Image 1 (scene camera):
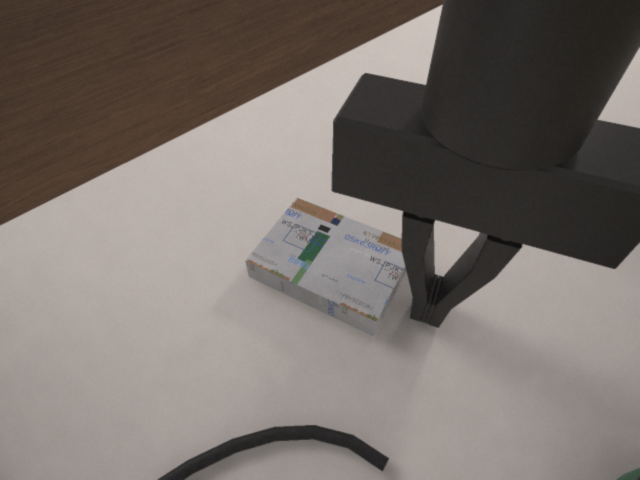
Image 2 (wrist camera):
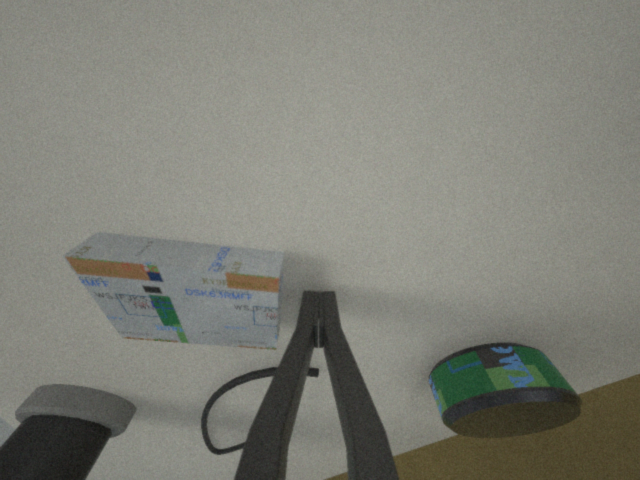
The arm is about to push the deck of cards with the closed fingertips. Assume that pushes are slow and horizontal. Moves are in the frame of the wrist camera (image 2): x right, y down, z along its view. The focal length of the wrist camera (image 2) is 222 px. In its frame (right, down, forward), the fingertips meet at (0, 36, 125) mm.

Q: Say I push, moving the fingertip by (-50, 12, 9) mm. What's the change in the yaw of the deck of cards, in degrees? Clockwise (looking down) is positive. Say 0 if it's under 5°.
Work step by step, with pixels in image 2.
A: The push goes from (319, 303) to (237, 319).
In image 2, it goes mostly left.
The center of mass is at (197, 298). Projected to the push's height, it's at (201, 291).
The push's line passes below the center of mass.
Pushing left, below the center of mass, turns it clockwise.
Answer: 20
